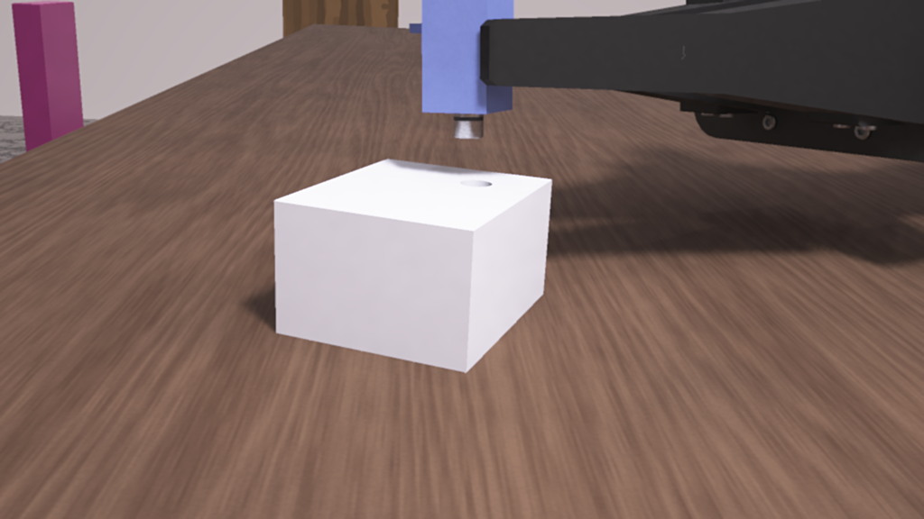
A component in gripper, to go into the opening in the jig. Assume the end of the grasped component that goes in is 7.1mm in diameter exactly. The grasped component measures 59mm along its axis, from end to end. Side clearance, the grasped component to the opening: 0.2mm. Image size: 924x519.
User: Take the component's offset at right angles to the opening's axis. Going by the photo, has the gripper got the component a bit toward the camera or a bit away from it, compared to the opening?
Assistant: A bit away from the camera, 7.5 mm.
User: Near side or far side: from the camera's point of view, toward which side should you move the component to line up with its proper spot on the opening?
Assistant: Near side
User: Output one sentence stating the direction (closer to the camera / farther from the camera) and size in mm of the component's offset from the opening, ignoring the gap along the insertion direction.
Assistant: The component is 7.5 mm farther from the camera.
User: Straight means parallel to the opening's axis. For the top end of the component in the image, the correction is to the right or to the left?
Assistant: right
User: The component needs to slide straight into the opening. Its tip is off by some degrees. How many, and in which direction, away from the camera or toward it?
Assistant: 4 degrees, toward the camera.
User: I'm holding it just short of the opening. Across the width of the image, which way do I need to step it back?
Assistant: To the right.
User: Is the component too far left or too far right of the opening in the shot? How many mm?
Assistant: Left, 2.4 mm
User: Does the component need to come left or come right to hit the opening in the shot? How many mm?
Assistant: Right, 2.4 mm
